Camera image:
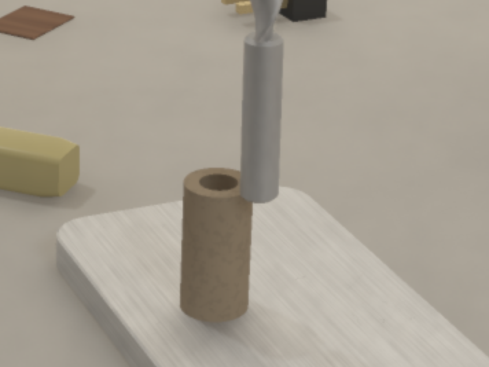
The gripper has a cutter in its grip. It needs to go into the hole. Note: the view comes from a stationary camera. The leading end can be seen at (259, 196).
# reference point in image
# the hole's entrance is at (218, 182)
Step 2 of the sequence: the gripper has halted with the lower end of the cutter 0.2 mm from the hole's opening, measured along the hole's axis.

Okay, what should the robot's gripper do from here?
Move the cutter 10 mm left and 8 mm away from the camera. Then guide it straight in.
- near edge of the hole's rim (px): (218, 190)
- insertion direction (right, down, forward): [-0.05, 0.94, 0.33]
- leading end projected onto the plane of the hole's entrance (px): (259, 197)
